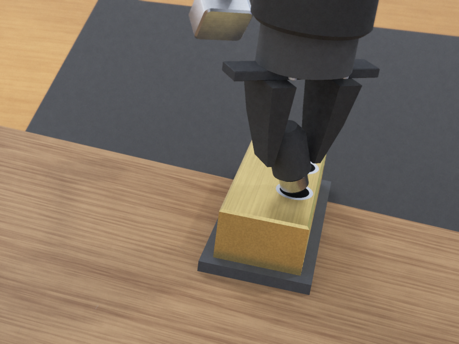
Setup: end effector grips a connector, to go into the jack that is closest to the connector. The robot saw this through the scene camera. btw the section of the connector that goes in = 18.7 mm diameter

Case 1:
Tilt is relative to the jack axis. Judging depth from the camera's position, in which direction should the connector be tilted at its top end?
Away from the camera's position
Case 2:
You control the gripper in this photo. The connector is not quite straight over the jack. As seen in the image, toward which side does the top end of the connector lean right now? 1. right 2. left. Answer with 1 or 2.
2
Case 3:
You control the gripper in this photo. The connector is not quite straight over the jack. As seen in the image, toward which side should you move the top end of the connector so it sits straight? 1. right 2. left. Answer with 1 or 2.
1
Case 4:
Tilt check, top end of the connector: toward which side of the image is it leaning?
Left
